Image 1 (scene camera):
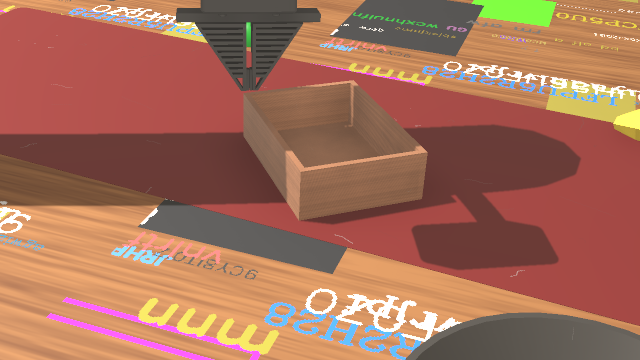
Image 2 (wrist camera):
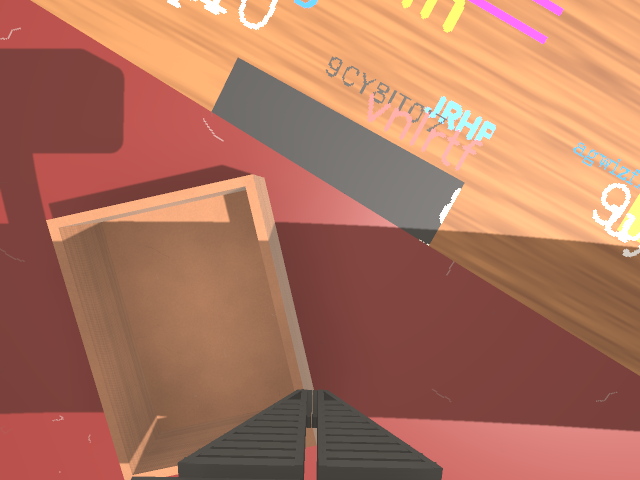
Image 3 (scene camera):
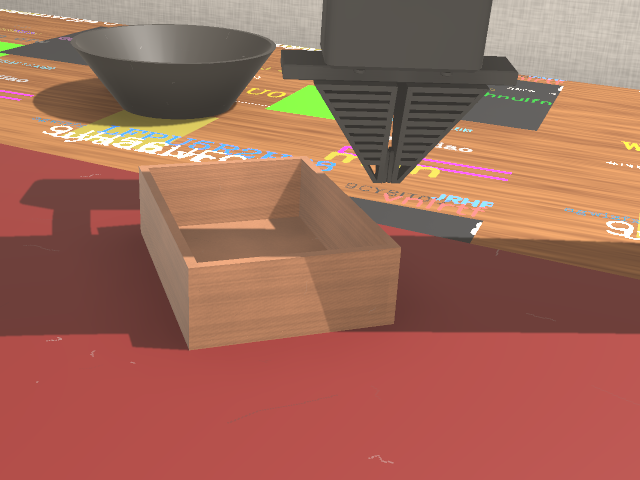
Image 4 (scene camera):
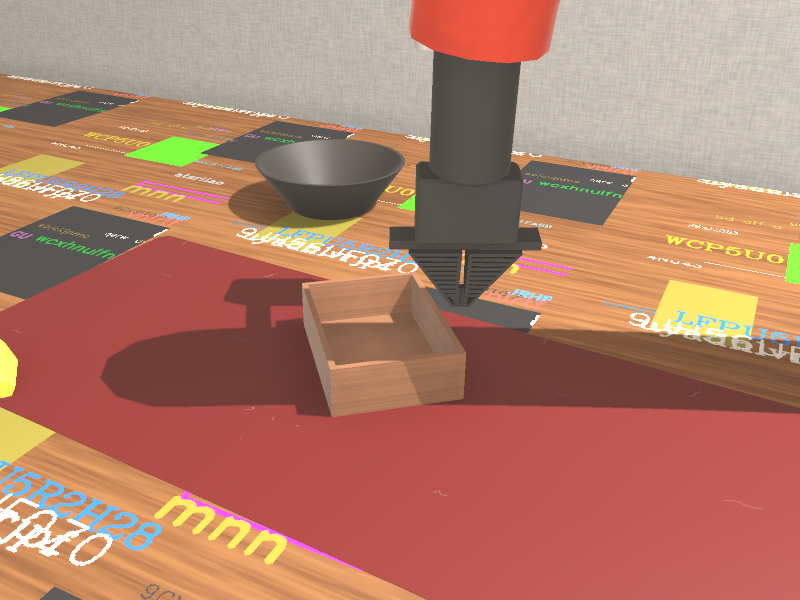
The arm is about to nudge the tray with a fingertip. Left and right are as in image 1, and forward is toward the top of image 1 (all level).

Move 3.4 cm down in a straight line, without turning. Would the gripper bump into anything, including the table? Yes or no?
Yes
